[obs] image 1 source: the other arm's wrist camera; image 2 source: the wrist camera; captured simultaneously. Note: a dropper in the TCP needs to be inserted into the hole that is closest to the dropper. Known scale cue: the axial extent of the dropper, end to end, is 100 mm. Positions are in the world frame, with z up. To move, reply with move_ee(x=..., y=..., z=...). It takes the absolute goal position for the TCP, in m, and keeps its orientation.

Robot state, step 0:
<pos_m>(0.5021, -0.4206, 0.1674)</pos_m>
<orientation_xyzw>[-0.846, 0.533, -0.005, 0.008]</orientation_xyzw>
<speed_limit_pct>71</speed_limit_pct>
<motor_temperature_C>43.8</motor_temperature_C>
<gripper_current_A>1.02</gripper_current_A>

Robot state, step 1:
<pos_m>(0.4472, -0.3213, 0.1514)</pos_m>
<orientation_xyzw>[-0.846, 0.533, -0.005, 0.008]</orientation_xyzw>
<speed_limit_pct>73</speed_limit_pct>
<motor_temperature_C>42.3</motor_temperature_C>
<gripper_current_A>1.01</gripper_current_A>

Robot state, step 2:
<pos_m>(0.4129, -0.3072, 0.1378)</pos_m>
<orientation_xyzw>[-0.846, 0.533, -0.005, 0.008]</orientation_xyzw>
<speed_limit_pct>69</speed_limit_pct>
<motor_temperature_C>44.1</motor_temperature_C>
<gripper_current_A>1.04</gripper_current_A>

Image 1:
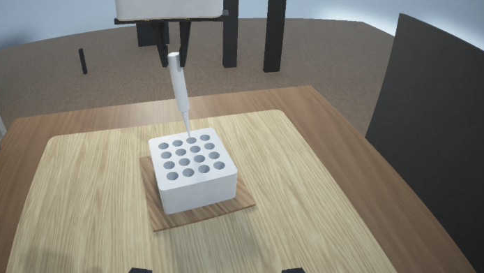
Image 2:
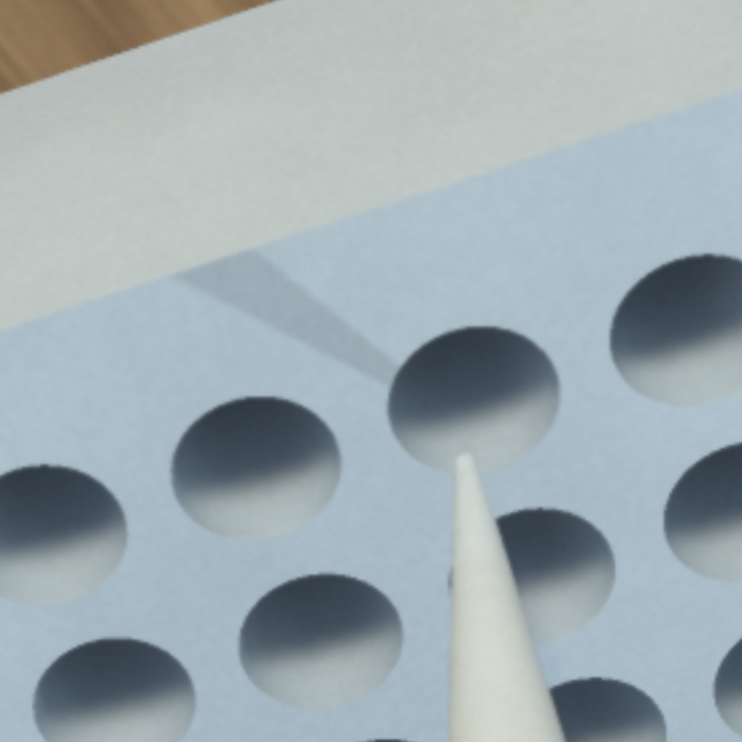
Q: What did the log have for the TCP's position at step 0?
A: (0.5021, -0.4206, 0.1674)
